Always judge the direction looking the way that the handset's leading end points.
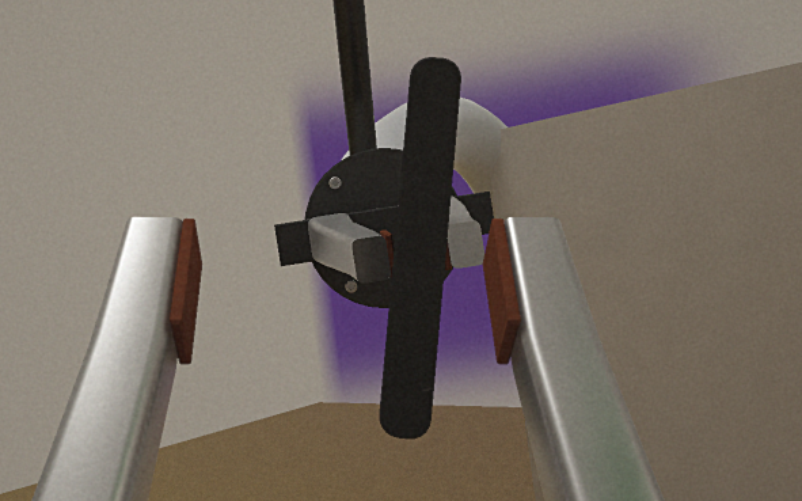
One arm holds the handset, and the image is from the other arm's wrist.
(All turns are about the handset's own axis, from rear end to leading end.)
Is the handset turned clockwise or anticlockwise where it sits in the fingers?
anticlockwise
